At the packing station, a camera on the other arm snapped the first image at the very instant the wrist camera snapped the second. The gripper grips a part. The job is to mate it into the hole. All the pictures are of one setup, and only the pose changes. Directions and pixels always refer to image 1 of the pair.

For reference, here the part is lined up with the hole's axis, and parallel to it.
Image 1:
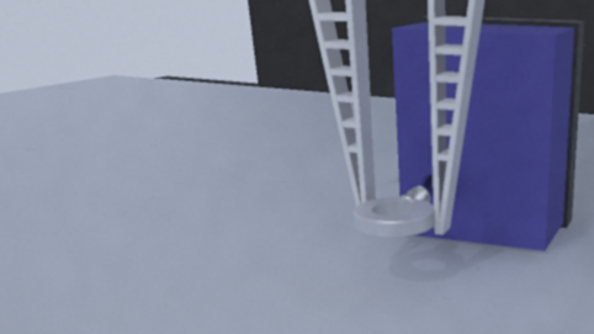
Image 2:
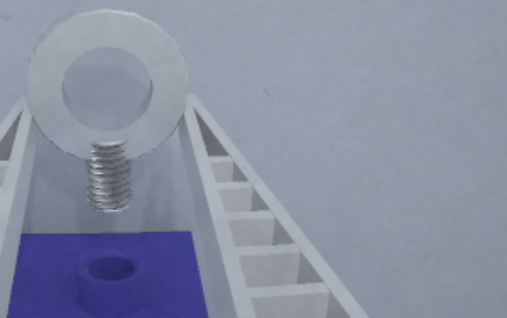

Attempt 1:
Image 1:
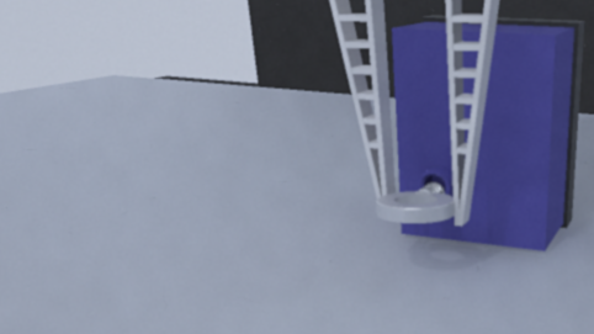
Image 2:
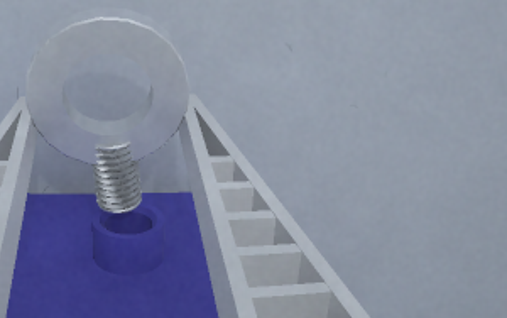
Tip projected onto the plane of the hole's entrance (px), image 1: x=437, y=191
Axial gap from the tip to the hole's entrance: 3 mm
